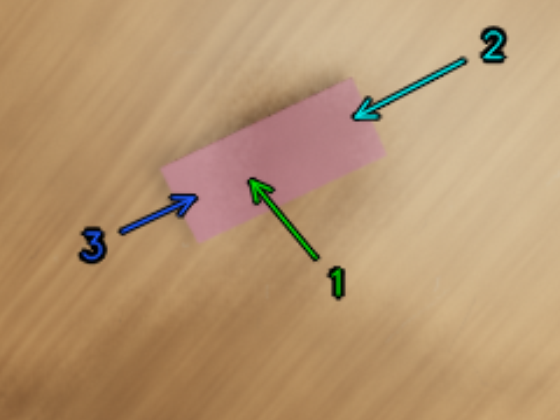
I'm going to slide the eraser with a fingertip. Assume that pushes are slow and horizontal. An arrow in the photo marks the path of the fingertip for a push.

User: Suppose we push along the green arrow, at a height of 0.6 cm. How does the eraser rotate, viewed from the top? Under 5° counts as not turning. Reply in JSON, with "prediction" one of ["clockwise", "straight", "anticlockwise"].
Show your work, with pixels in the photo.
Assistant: The push goes from (315, 258) to (252, 181).
In the photo, it goes mostly up.
The center of mass is at (274, 160).
The push's line passes left of the center of mass.
Pushing up, left of the center of mass, turns it clockwise.
Answer: {"prediction": "clockwise"}
